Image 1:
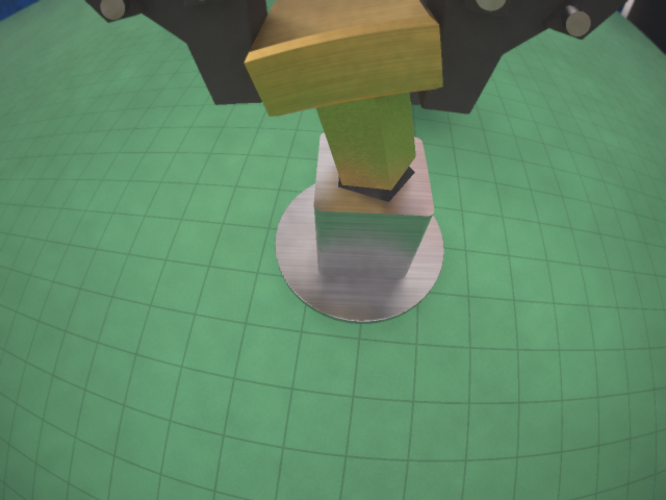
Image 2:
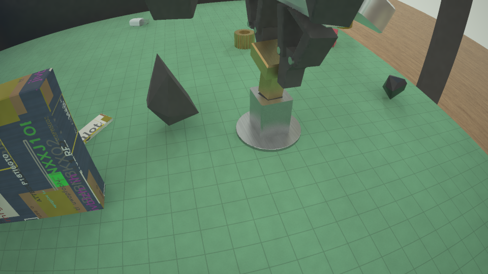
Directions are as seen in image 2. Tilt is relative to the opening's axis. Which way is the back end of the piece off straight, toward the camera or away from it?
Toward the camera, by 14°.
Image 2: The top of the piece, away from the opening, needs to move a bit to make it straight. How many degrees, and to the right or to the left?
5° to the left
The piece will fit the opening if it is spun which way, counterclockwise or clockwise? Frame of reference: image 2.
clockwise
